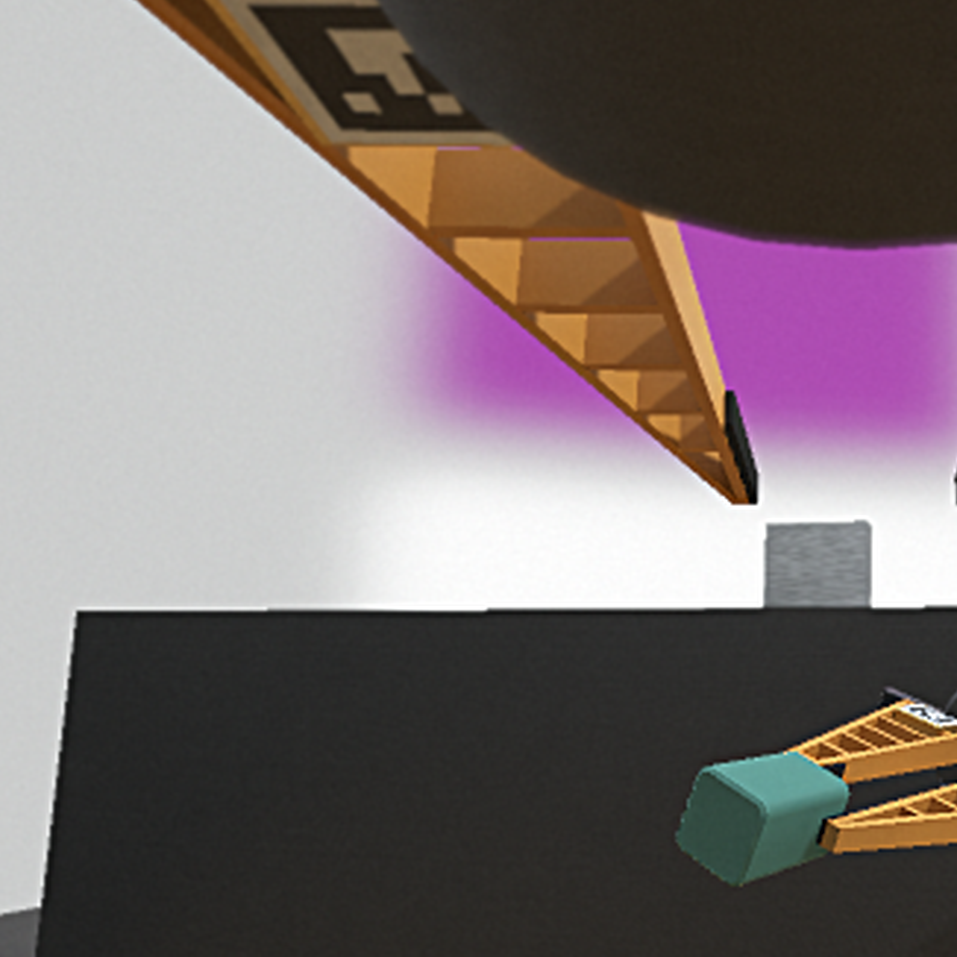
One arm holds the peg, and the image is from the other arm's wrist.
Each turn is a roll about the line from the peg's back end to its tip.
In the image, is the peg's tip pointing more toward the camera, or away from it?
toward
